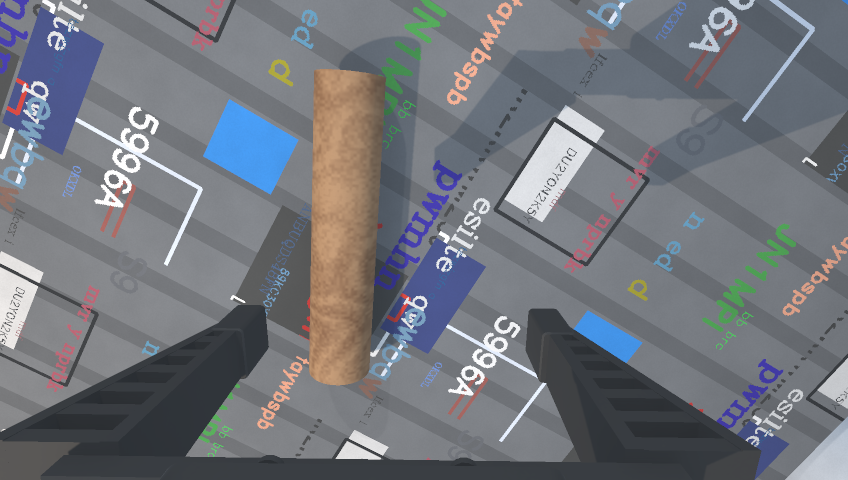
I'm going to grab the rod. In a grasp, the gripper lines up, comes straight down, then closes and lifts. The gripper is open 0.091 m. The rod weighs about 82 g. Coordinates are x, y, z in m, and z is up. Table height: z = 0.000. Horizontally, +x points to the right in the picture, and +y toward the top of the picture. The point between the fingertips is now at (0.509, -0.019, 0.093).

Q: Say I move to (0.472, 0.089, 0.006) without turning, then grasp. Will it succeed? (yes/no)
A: no

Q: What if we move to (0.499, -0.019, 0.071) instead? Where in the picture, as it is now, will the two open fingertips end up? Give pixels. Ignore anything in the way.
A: (263, 302) and (488, 305)

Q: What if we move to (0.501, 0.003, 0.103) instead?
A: (226, 278) and (515, 282)

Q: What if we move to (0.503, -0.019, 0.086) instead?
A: (259, 319) and (507, 322)

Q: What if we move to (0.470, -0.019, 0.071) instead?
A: (193, 302) and (418, 304)
